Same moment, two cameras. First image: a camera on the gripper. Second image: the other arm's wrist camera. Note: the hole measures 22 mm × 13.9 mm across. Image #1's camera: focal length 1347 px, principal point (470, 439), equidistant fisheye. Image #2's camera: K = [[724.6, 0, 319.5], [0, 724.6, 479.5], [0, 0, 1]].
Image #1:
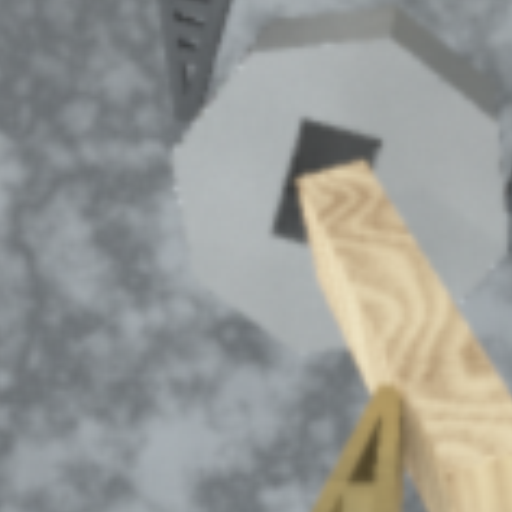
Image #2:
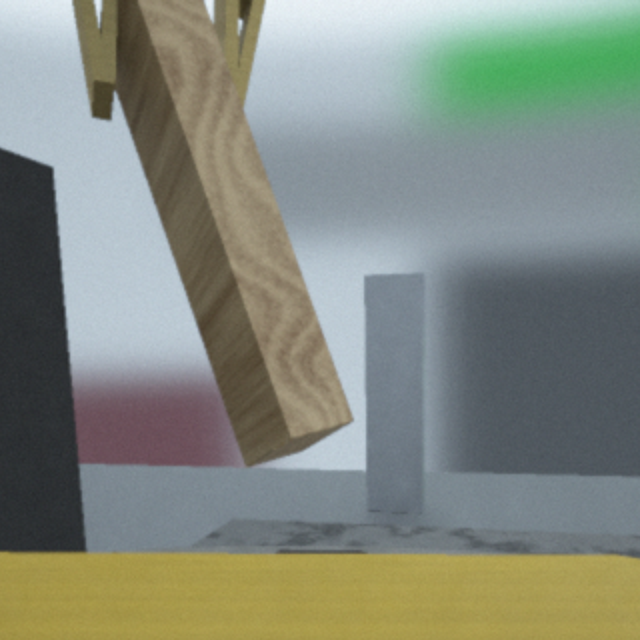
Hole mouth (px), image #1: (325, 188)
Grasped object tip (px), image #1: (340, 221)
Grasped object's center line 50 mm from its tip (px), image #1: (435, 397)
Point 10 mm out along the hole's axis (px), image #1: (319, 209)
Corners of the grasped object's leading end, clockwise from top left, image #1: (296, 178), (364, 159), (382, 263), (318, 281)
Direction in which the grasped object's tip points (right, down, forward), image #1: [-0.32, -0.58, 0.75]
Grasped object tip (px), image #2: (297, 445)
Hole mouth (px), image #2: (321, 552)
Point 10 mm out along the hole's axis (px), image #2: (321, 488)
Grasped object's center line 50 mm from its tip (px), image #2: (194, 151)
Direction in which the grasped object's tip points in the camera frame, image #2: [0.33, 0.94, -0.06]
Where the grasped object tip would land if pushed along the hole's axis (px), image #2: (296, 552)
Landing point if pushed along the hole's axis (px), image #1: (349, 186)

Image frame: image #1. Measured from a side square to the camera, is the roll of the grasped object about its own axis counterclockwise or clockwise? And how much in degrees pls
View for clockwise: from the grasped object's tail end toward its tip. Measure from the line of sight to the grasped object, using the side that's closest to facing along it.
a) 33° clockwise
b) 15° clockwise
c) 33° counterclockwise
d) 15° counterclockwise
b

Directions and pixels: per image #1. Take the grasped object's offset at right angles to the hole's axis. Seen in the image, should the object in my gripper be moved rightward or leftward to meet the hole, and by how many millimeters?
Leftward, 3.8 mm

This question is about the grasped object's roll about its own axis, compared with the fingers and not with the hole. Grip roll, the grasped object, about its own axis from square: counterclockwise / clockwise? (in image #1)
Counterclockwise

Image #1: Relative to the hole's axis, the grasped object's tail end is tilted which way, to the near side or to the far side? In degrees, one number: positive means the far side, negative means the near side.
1

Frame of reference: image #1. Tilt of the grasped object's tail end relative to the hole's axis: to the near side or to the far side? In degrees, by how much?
Far side, 1°

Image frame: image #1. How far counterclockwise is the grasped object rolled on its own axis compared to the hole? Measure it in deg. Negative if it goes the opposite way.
26

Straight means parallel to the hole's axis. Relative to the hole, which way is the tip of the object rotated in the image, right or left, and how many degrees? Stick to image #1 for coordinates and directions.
Left, 20 degrees

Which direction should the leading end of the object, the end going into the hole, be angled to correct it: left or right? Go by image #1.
right

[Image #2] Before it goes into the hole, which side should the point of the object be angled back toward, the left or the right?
It should be angled back toward the left.

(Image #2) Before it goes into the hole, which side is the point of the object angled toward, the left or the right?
It's angled toward the right.

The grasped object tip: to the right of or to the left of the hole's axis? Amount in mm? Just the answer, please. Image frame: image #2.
Left, 3.8 mm
